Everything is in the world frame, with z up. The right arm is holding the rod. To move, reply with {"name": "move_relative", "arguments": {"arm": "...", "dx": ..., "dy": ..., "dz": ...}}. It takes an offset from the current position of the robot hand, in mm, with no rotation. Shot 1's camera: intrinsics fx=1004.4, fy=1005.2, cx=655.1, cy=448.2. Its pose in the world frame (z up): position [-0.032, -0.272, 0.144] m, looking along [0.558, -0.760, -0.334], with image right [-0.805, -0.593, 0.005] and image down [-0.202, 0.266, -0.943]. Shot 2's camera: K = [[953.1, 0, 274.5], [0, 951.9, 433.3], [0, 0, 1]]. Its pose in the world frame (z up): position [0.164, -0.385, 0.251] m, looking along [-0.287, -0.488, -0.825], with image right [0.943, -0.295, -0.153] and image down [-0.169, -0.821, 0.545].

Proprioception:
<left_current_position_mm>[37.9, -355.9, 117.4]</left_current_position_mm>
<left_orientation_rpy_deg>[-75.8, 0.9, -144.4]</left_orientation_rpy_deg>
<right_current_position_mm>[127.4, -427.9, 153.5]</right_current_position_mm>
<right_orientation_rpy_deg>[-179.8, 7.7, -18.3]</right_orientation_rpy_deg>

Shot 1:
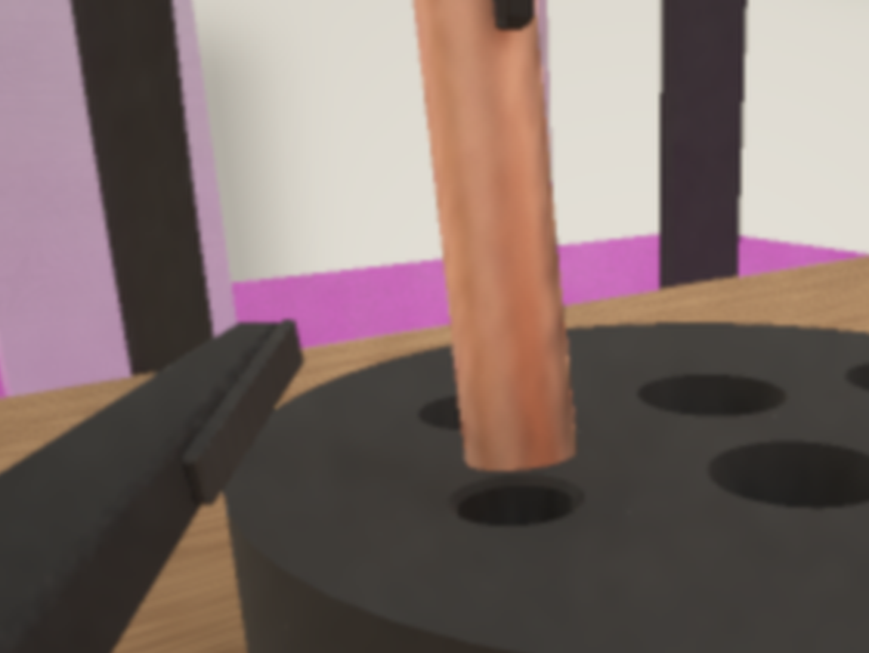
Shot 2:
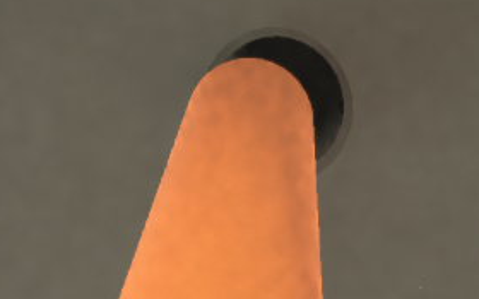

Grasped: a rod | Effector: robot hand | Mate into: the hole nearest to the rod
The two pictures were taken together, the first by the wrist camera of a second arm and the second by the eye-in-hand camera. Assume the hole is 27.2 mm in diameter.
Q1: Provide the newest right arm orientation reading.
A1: [-179.8, 7.7, -18.3]
